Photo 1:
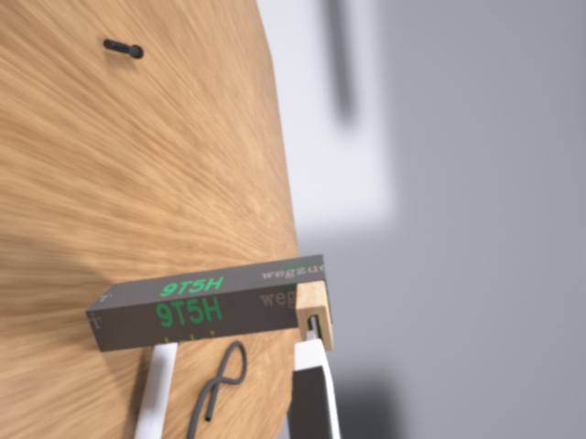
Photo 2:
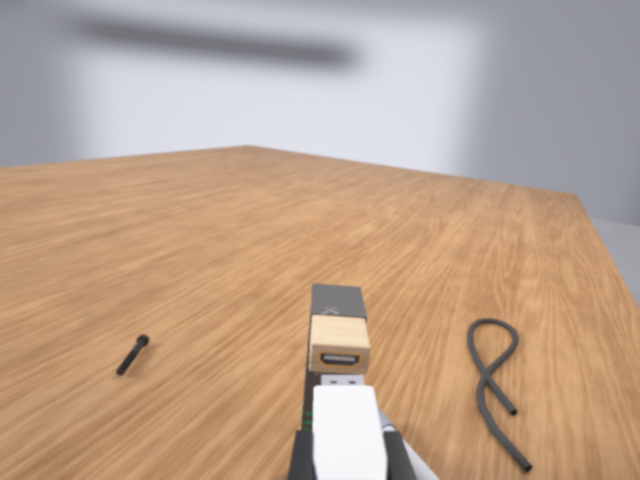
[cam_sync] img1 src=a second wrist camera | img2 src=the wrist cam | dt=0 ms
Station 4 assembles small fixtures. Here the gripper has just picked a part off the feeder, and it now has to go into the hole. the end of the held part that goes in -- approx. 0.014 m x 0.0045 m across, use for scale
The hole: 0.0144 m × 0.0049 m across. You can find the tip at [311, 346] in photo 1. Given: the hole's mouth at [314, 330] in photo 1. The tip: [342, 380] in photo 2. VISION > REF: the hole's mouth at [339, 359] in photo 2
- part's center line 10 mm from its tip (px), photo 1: [313, 364]
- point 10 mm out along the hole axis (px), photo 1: [315, 345]
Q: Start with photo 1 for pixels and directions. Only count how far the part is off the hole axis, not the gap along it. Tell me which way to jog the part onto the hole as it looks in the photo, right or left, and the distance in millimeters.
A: Right, 1.3 millimeters
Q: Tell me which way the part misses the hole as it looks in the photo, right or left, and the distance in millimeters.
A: Left, 1.3 millimeters
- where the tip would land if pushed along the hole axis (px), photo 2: [340, 363]
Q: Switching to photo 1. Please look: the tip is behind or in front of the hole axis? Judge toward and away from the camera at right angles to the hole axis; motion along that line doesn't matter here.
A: behind
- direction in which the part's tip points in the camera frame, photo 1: [0.00, -0.29, 0.96]
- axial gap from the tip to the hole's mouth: 9.5 mm
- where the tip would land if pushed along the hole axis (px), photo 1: [311, 331]
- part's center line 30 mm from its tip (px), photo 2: [347, 449]
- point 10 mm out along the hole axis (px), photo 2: [340, 377]
